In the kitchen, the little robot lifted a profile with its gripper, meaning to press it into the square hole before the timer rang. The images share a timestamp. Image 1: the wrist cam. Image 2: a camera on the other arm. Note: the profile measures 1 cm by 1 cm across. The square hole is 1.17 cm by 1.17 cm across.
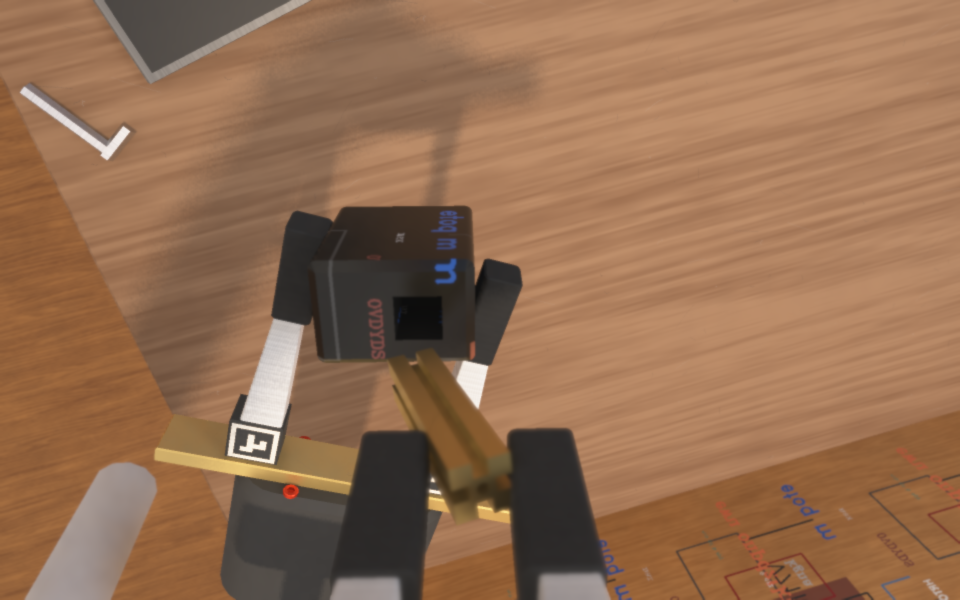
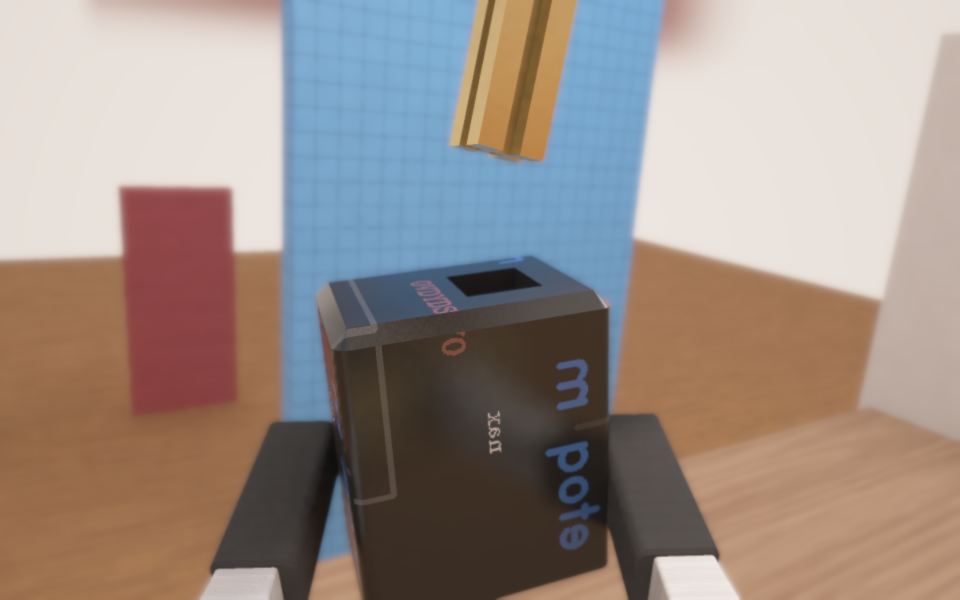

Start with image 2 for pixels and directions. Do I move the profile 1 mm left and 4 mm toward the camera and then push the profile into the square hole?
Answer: Not yet. That move goes the wrong way. Swing the profile's tail end 14 degrees left and 13 degrees toward the camera, pivoting on its leading end. Twist it 6 degrees clockwise, as seen from its tail end. Shift the profile 1 mm left and 4 mm away from the camera. Then slide it straight in.
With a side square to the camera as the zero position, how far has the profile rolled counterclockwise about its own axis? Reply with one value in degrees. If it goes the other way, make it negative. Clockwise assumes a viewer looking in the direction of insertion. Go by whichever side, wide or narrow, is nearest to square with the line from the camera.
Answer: 25
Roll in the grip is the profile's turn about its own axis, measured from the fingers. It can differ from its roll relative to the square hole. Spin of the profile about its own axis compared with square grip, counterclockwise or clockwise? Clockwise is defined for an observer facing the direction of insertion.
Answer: counterclockwise
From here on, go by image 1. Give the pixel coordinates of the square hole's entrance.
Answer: (418, 318)
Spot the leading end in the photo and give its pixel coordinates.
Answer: (413, 374)
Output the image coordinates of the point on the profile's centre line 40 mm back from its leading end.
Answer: (470, 468)
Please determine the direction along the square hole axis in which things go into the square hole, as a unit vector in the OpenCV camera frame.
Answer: [-0.03, -0.40, 0.92]
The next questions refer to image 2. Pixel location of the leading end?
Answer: (495, 153)
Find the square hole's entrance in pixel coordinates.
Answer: (492, 281)
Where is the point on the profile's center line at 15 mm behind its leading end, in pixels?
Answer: (517, 45)
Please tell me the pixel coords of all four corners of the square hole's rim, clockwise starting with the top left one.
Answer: (445, 276), (514, 267), (543, 285), (467, 297)
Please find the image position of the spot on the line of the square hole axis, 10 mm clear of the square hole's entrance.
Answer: (489, 216)
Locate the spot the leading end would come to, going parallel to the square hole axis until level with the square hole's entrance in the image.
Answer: (501, 287)
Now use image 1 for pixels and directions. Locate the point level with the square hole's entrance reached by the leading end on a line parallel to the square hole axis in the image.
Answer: (418, 332)
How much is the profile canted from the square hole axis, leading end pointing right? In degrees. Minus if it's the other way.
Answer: -16
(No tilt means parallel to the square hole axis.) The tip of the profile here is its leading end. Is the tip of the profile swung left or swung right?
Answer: It's swung left.
